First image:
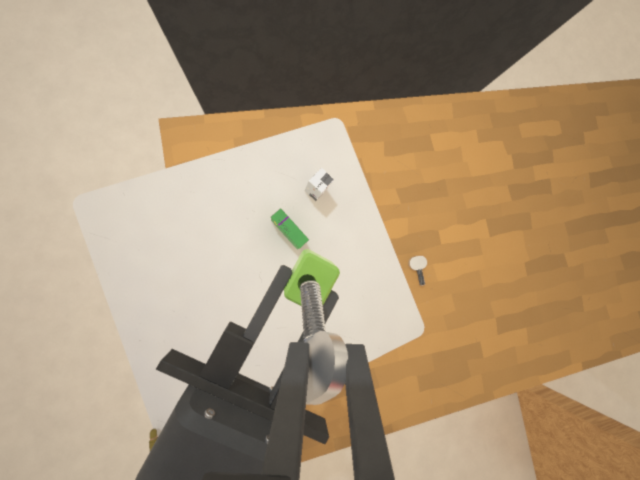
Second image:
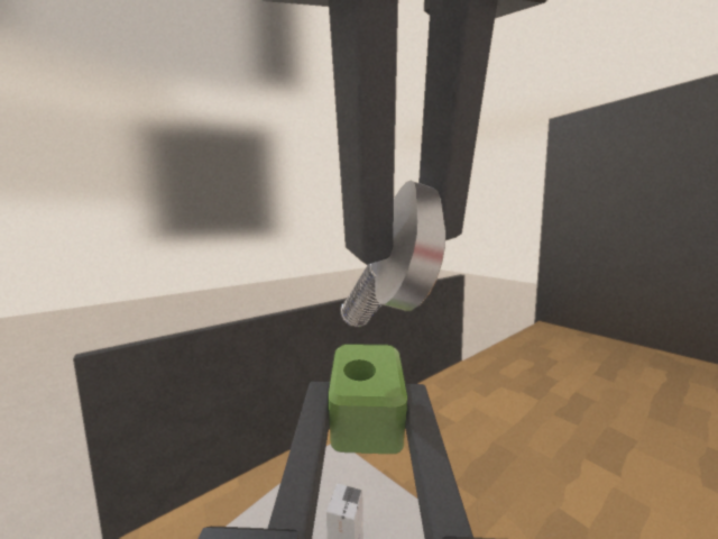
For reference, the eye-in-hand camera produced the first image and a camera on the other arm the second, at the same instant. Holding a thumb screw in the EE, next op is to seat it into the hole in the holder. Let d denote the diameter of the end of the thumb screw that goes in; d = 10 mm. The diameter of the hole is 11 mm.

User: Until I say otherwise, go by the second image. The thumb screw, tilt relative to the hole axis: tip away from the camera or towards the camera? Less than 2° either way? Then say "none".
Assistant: away
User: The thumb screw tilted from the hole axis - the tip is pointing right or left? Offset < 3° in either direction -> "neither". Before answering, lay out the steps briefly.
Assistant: Tip at [354, 313]
30 mm back along its center line: [393, 260]
If it were straight, that would be at [354, 222]
The difference has a component of 35.3 px right
At about 3.68 px/mm, that's 35.3 / 3.68 = 9.6 mm
Its tail end leans asin(9.6 / 30) = 19° that way, so its tip points left
=> left
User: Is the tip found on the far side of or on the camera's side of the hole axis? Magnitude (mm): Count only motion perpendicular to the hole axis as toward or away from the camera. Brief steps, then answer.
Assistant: The second image: tip at [354, 313], hole at [359, 369]
The first image: tip at [309, 286], hole at [307, 283]
Let g be the gap along the axis, d the offset away from the second image's camera, and s the offset to the right in the second image
s ≈ -1.6 mm
In the second image it looks 17.2 mm out along the axis: 0.79 g + 0.62 d + 0.01 s = 17.2
In the first image it looks 1.7 mm out along the axis: 0.26 g - 0.72 d + 0.64 s = 1.7
Solving: g = 19.3 mm, d = 3.2 mm
=> 3.2 mm to the far side
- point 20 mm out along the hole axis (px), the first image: [309, 294]
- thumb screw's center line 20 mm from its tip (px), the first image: [313, 325]
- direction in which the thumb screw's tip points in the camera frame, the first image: [-0.10, -0.68, 0.72]
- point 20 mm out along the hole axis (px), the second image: [359, 316]
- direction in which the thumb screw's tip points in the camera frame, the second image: [-0.31, 0.57, 0.76]
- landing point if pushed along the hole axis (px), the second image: [355, 363]
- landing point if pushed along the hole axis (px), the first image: [307, 277]
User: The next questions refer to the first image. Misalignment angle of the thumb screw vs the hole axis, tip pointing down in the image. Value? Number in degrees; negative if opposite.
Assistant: -40
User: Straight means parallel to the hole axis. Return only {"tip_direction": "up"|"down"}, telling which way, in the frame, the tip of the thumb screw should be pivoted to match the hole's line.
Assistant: {"tip_direction": "down"}
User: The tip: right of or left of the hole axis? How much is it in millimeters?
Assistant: 0.1 mm right
